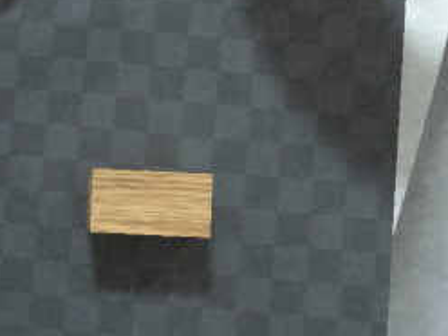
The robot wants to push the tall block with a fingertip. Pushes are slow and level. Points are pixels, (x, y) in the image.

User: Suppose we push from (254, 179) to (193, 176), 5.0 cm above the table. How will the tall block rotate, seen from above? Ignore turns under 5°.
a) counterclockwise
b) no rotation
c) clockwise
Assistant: a
